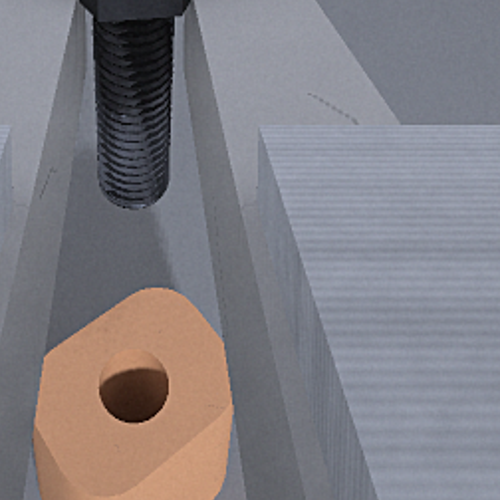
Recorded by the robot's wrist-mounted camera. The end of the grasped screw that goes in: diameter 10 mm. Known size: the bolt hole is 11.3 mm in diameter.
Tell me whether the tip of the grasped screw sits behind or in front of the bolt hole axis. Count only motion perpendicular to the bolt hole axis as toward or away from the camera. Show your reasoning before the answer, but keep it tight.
Tip at [133, 179], bolt hole at [133, 385]
Gap along the axis ≈ 45.0 mm
Pushed straight in, it lands at [133, 358]
Its miss has a component of 26.8 px away from the viewer
Scale that way ≈ 6.4 px/mm
Offset = 26.8 / 6.4 = 4.2 mm
=> Behind
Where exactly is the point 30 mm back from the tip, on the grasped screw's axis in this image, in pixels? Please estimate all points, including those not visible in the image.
[133, 14]
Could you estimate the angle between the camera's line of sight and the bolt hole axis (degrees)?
27 degrees
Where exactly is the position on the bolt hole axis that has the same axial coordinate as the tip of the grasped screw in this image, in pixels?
[133, 206]
